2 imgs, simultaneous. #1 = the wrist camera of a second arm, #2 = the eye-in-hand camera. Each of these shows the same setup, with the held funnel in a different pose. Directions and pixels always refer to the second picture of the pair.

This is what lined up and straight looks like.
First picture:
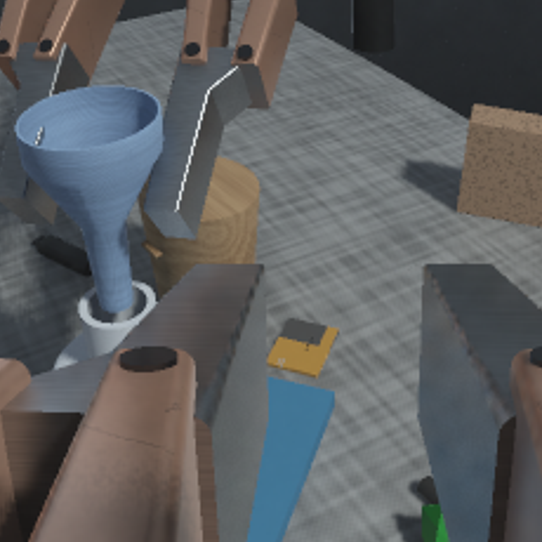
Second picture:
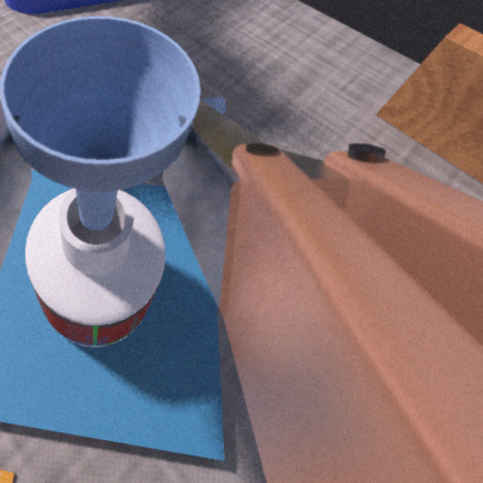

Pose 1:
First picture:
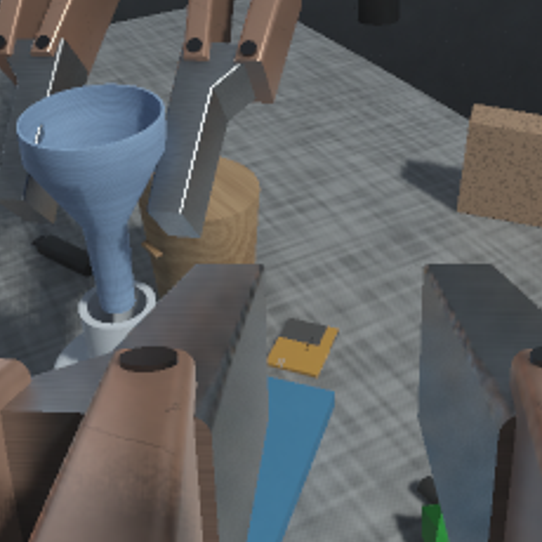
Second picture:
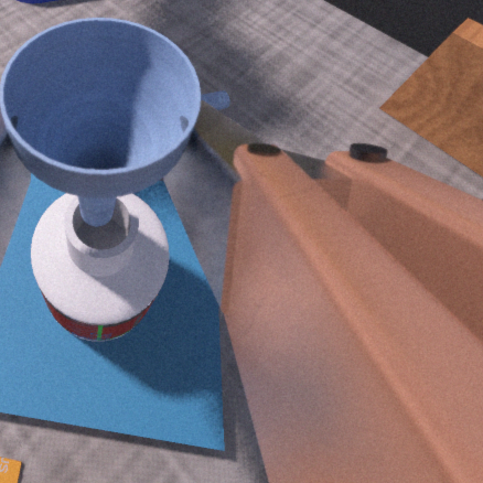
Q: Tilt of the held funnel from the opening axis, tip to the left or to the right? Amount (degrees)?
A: 0°
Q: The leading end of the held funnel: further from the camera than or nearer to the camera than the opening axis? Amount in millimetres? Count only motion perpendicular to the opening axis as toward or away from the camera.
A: Further, 2.3 mm
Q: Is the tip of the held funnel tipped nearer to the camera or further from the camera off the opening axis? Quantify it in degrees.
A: 0°
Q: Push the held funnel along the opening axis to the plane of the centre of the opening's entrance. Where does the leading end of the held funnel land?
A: (96, 213)

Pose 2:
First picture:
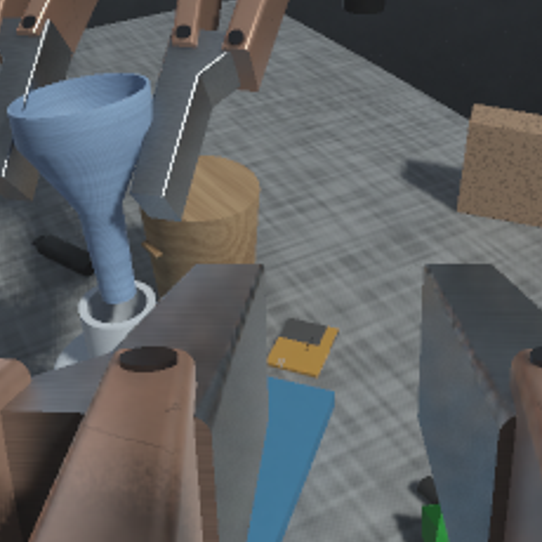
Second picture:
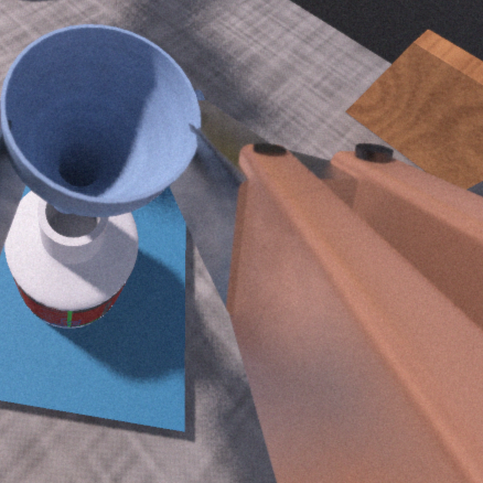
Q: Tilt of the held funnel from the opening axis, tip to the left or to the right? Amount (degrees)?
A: Left, 6°
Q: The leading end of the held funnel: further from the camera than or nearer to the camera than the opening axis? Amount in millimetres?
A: Further, 2.0 mm
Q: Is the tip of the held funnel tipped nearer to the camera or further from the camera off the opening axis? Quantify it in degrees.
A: Further, 7°
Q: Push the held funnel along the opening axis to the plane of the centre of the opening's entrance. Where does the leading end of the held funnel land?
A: (67, 204)

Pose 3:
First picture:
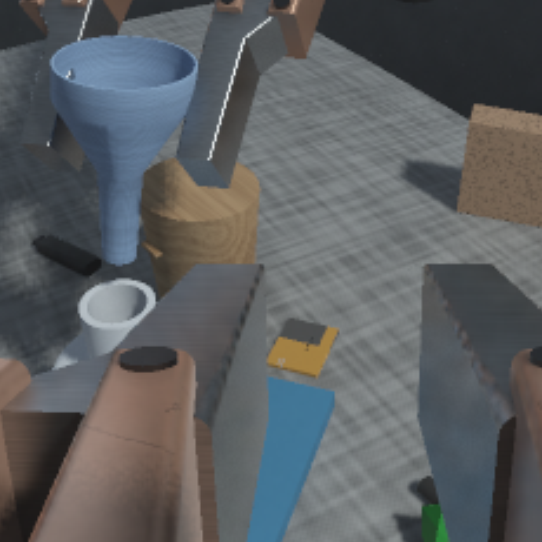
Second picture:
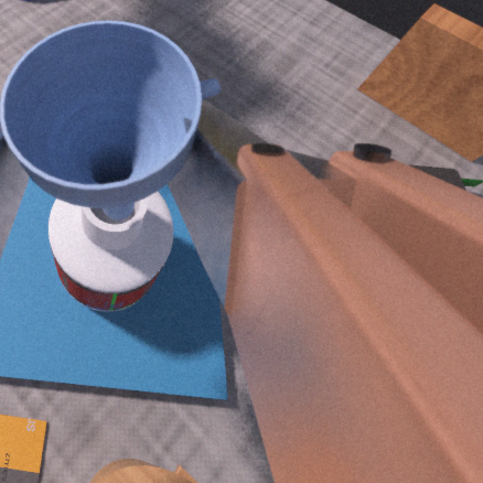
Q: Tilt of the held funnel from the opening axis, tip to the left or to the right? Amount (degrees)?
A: Right, 7°
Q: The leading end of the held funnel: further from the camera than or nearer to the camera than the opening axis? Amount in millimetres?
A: Nearer, 7.3 mm
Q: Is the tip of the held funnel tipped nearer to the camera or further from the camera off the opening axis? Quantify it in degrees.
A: Further, 4°
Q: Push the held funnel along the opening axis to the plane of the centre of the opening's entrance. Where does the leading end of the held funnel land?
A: (115, 218)

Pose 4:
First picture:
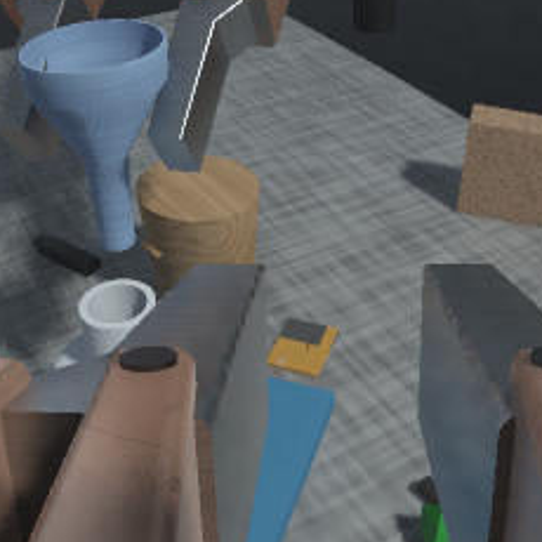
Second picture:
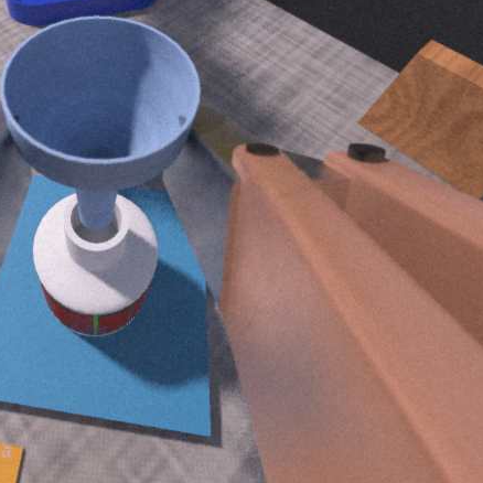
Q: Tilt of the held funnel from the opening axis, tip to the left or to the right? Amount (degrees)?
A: 0°
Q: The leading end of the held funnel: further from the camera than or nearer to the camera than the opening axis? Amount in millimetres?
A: Nearer, 7.2 mm
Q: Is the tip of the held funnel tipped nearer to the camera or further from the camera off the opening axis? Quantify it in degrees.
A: 0°
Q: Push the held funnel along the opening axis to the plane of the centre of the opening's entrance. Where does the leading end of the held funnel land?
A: (95, 237)
